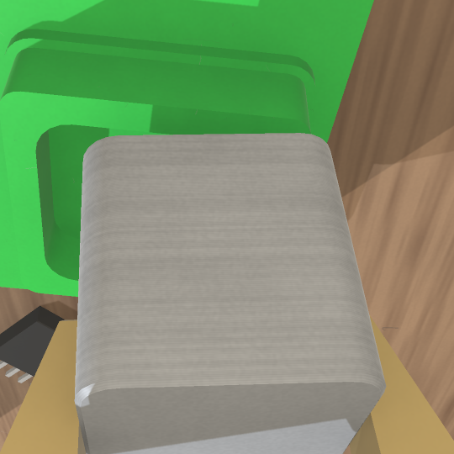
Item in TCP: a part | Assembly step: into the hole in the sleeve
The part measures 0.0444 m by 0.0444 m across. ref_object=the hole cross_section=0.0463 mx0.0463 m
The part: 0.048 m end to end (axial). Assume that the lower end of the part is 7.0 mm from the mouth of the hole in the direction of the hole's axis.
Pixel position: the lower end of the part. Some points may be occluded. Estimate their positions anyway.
[201, 213]
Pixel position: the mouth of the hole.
[147, 219]
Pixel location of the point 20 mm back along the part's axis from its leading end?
[208, 298]
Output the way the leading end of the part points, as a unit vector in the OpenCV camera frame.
[-0.04, -0.84, 0.55]
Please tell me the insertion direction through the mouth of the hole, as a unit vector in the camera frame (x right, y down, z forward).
[0.06, -0.77, 0.63]
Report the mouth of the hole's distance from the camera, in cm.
14.9 cm
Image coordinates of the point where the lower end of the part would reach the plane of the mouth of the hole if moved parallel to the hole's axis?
[202, 189]
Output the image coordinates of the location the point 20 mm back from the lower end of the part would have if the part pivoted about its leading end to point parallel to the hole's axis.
[198, 291]
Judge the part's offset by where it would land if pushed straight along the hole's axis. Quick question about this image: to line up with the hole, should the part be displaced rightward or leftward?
It should be displaced leftward.
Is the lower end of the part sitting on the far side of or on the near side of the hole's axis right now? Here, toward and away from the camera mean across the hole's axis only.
Near side
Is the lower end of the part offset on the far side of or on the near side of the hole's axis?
Near side
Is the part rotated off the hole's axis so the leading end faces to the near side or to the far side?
Near side
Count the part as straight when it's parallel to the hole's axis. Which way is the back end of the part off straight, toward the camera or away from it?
Away from the camera, by 6°.
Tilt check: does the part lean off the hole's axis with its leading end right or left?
Left
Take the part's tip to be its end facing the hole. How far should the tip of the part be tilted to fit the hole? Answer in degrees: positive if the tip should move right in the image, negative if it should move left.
+6°
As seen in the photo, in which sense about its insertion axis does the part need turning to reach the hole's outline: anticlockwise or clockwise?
clockwise
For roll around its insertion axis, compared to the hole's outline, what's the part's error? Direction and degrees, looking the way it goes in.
Counterclockwise 3°
